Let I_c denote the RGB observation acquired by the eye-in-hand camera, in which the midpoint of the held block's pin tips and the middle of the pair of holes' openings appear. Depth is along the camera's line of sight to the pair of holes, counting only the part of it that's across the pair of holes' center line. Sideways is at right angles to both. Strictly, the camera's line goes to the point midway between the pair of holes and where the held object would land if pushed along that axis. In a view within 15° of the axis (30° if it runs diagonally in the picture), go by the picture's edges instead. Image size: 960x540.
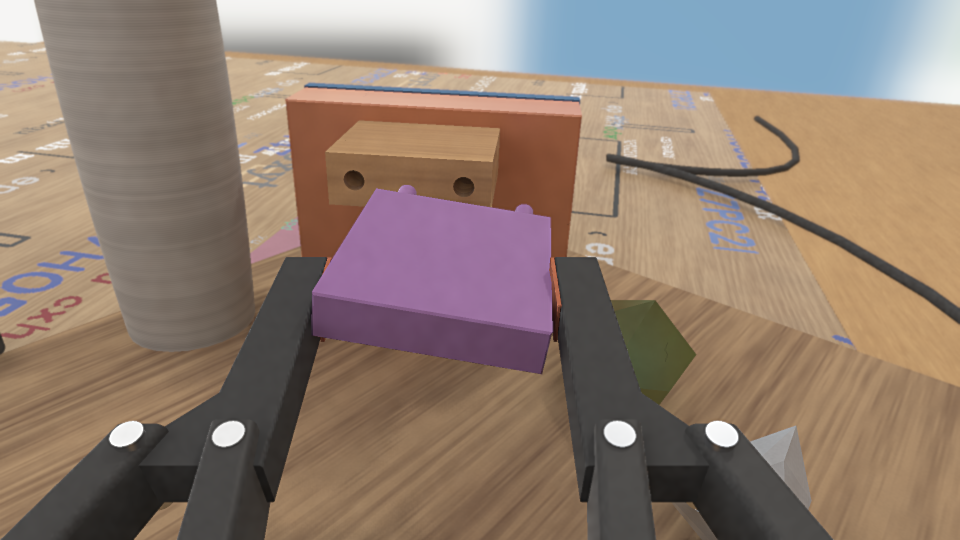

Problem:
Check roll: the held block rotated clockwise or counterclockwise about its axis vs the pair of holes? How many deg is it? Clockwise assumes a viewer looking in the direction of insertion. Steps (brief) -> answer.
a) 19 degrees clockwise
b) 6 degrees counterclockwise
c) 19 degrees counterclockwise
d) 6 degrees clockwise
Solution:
Across its leading end, its midline runs from (399, 191) to (532, 213)
Matched to the pair of holes, that would run from (399, 197) to (533, 206)
So it's rolled about 6° clockwise
So: d
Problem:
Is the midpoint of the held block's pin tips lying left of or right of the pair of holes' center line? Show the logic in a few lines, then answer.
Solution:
Leading end at (466, 202), pair of holes at (408, 183)
Gap along the axis ≈ 10.9 mm
Pushed straight in, it lands at (470, 188)
Its miss has a component of 58.3 px right
Scale that way ≈ 3.5 px/mm
Offset = 58.3 / 3.5 = 16.7 mm
So: right
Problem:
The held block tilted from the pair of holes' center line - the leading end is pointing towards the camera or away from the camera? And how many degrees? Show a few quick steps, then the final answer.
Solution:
If it were straight, the held block would be seen about 21° from end-on
It's seen about 24° from end-on
Its back end leans 24 - 21 = 3° away from the camera, so its leading end points towards the camera
So: 3 degrees towards
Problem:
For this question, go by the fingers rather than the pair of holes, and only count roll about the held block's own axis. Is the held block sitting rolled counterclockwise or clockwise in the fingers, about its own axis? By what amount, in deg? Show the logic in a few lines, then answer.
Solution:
Across its leading end, its midline runs from (399, 191) to (532, 213)
Square in the fingers, that would run from (399, 199) to (533, 204)
So it's rolled about 8° clockwise
So: 8 degrees clockwise
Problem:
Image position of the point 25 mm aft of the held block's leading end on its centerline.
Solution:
(454, 243)
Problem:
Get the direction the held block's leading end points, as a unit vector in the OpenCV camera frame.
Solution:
[0.09, -0.49, 0.87]
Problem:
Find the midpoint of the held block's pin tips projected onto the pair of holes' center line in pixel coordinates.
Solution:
(401, 196)
